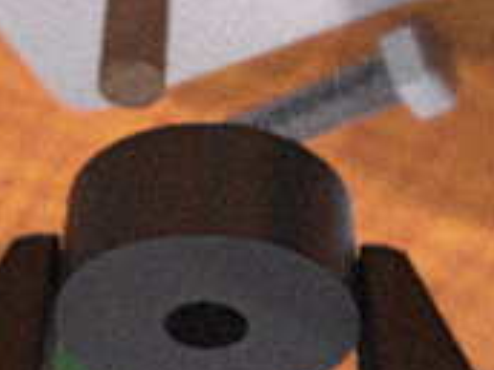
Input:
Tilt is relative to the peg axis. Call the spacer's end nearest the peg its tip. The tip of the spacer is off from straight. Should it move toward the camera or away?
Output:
away
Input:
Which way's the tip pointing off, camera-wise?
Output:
Toward the camera.
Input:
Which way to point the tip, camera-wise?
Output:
Away from the camera.
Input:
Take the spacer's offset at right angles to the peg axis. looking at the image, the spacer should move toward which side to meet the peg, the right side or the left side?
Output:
the left side
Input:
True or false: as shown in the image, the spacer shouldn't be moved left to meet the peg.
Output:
False
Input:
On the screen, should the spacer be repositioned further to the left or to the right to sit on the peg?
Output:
It should be repositioned further to the left.
